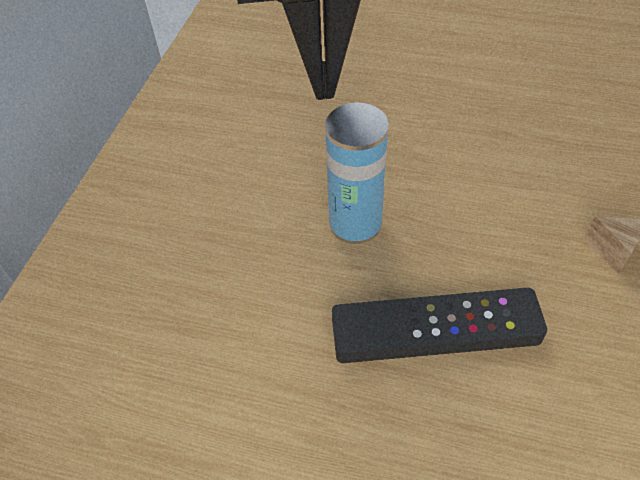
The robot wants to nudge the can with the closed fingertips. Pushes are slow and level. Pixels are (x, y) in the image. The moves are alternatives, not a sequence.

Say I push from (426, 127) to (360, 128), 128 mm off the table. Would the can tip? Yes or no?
Yes

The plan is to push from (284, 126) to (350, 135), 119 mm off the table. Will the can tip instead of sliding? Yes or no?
Yes
